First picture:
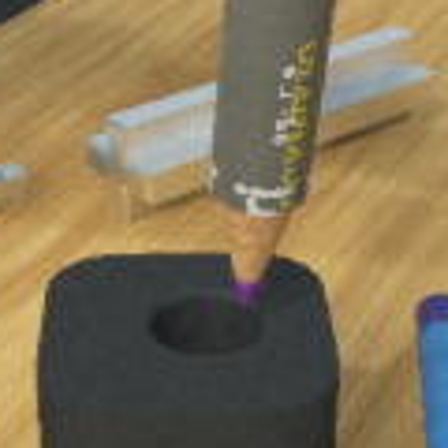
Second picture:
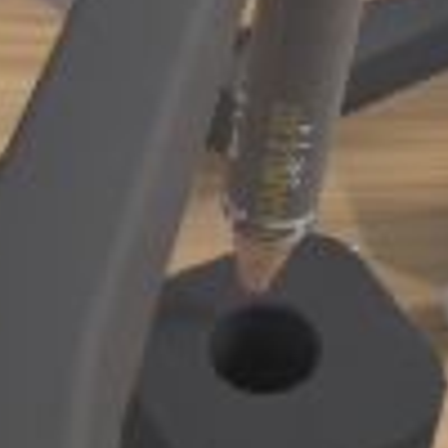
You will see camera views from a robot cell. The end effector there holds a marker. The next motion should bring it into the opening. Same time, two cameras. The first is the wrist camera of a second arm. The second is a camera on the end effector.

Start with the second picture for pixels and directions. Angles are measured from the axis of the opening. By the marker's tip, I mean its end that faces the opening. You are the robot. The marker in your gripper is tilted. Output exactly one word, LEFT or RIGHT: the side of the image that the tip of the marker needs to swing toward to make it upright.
RIGHT
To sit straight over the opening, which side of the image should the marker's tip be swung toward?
Right
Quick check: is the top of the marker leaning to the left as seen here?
No.
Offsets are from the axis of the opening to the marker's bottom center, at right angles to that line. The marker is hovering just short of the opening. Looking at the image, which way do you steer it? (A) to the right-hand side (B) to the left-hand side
A
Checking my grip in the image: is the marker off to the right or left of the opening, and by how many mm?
Left, 2 mm
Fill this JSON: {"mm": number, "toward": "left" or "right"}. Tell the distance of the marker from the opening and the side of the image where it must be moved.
{"mm": 2, "toward": "right"}
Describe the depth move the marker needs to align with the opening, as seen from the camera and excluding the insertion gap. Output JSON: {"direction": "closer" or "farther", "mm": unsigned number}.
{"direction": "closer", "mm": 5}
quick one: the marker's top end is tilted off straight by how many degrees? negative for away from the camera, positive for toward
-8°
